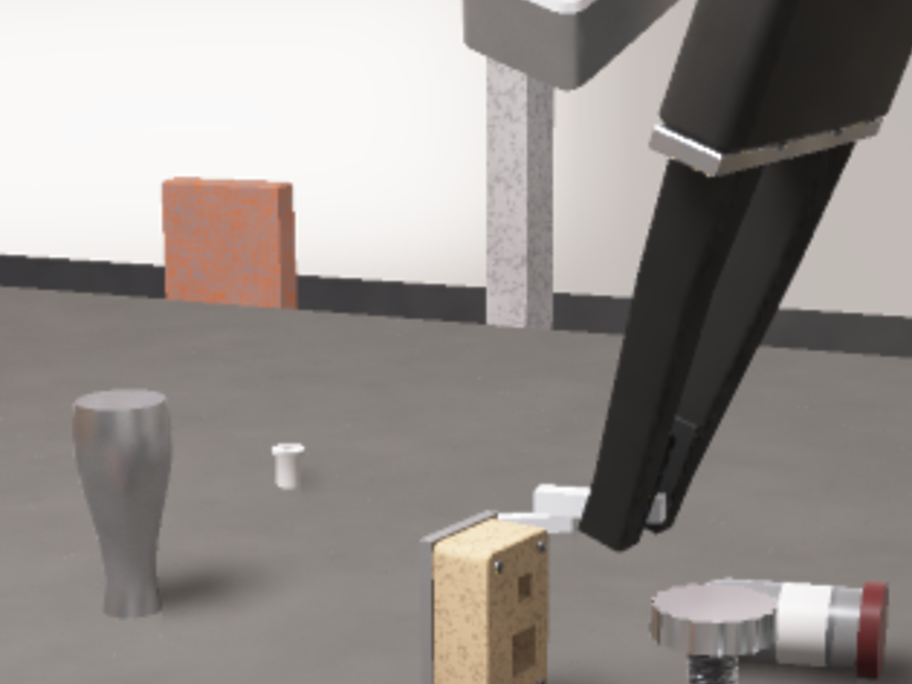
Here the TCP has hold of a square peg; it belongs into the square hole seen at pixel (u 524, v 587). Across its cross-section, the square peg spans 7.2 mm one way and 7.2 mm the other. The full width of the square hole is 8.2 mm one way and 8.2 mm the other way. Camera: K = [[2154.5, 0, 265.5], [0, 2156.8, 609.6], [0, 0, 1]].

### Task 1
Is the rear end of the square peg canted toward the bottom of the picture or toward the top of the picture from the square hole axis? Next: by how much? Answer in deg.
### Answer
up, 5.2°

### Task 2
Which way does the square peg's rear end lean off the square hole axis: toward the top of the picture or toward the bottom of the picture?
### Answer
up

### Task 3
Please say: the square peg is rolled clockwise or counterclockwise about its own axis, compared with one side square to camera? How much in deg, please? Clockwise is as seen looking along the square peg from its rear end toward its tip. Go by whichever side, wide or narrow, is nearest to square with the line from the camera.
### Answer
Can't tell exactly from this view: probably between 9.0° clockwise and 48.0° counterclockwise. A closer look or another angle would help.
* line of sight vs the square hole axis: 59.9°

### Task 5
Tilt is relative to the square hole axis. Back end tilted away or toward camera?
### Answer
away

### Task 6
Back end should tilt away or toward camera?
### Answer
toward
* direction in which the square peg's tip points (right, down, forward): [-0.92, -0.09, 0.39]

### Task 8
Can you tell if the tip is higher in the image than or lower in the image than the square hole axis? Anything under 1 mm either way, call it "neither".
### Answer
higher

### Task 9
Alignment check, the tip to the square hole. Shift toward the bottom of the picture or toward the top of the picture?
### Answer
down
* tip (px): [537, 499]
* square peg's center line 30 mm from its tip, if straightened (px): [624, 513]

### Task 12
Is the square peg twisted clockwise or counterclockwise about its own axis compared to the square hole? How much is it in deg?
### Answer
Hard to tell from this view: probably between 15.0° clockwise and 42.0° counterclockwise. A closer look or another angle would help.
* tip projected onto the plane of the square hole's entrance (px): [508, 494]

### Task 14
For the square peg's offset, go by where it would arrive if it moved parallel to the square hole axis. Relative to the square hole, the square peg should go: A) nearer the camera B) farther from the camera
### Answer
B

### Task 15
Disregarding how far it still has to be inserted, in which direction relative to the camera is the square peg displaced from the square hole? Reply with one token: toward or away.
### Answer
toward
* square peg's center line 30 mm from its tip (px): [634, 506]
